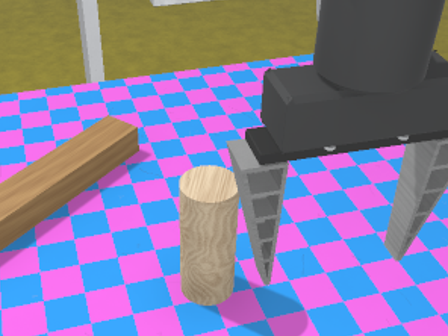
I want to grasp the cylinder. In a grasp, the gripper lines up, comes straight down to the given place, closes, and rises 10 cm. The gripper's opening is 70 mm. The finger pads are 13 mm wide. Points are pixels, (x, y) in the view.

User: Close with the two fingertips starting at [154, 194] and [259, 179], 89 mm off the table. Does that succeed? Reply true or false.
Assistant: true
